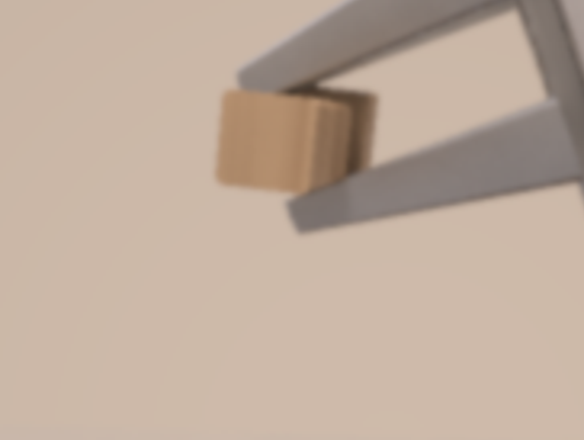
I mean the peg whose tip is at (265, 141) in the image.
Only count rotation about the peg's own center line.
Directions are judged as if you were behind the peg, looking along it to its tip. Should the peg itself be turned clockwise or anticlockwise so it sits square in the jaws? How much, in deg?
27° clockwise
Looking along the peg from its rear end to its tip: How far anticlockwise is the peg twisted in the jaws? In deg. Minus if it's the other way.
27
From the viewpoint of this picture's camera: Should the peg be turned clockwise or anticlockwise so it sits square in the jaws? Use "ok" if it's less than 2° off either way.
Anticlockwise
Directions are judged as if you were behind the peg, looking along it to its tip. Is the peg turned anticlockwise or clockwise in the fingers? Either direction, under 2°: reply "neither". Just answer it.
Anticlockwise
